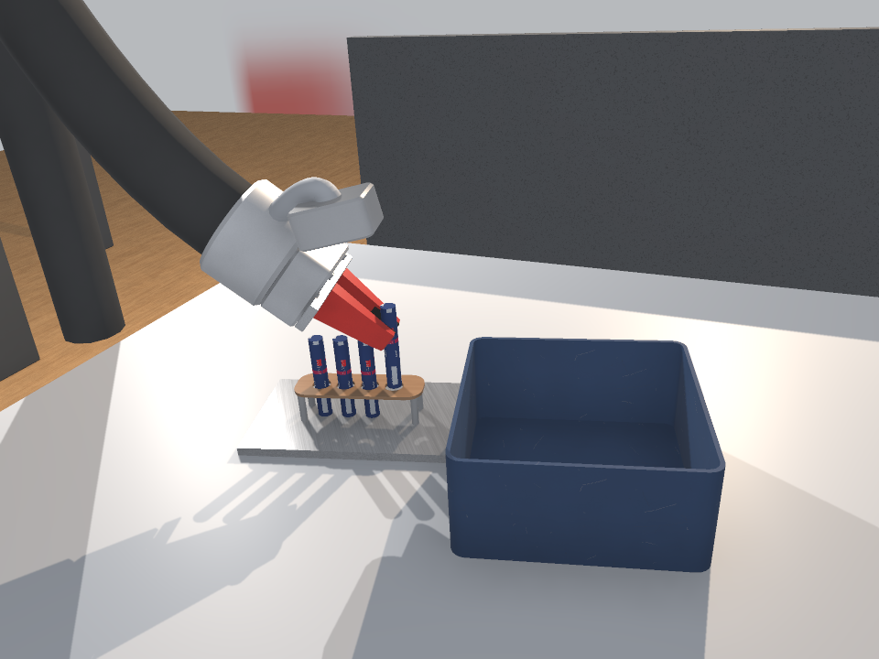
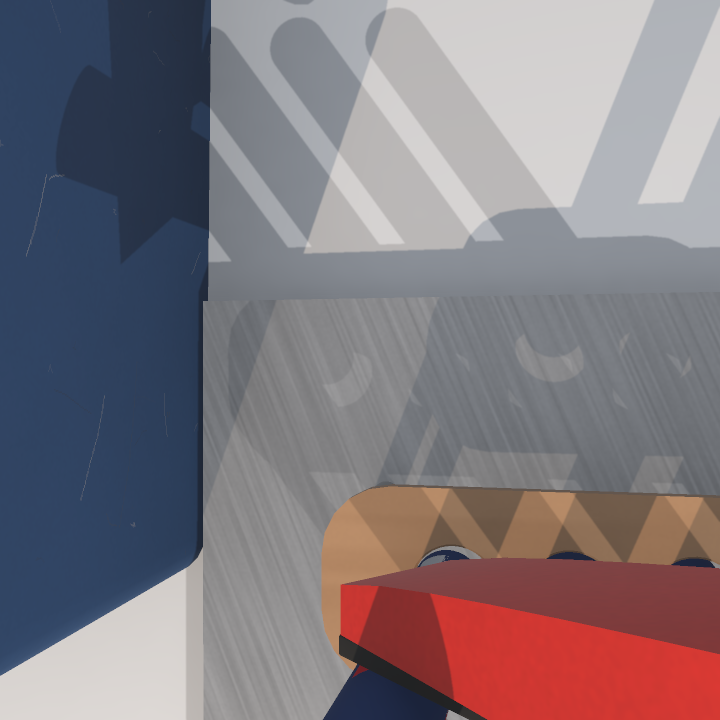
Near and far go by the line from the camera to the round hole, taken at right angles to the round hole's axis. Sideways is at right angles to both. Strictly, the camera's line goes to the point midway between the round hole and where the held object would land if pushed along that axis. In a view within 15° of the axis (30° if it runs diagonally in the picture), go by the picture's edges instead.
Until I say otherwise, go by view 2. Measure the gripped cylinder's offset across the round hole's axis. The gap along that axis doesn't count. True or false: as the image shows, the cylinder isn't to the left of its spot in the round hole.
False

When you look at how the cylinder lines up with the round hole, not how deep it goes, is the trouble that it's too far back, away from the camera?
No

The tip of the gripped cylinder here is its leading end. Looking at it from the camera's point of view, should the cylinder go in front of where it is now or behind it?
behind
